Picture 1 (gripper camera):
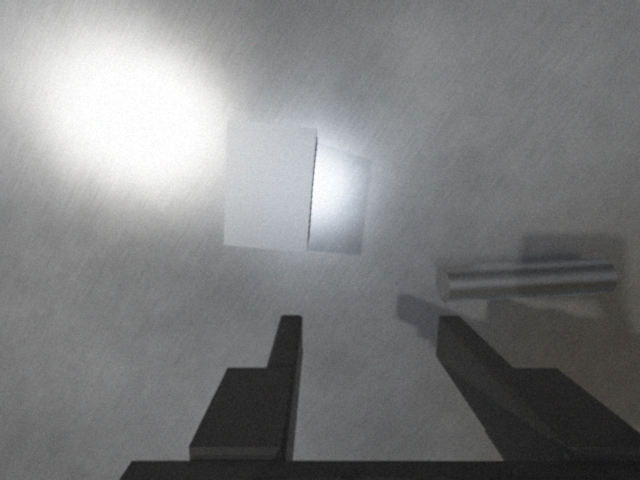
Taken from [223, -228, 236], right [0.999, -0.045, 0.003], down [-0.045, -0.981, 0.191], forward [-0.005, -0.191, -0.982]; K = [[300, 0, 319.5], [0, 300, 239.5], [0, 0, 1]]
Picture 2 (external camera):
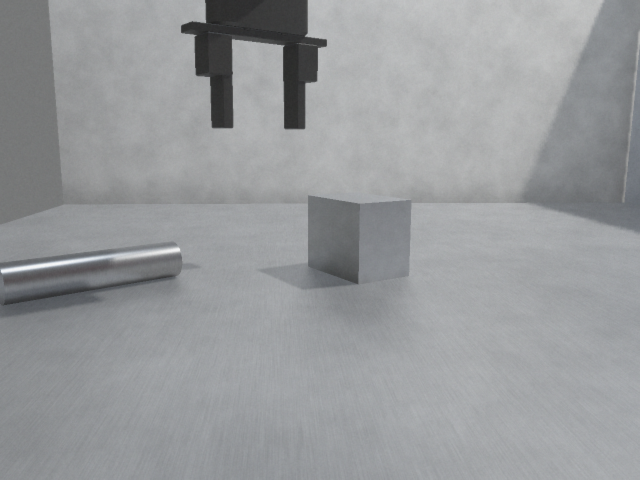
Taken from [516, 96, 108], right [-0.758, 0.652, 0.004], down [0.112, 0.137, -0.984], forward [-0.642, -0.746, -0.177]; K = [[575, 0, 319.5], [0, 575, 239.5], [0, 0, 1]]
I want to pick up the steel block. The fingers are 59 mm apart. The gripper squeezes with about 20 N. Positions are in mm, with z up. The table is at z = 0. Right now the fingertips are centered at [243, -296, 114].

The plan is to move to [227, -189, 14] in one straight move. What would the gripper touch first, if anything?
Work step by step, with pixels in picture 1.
Path of the gripper's tip: [369, 335] to [321, 124]
Height above the table: 114 mm to 14 mm
After 79 mm, a finger hits the steel block at [284, 182].
Answer: The steel block
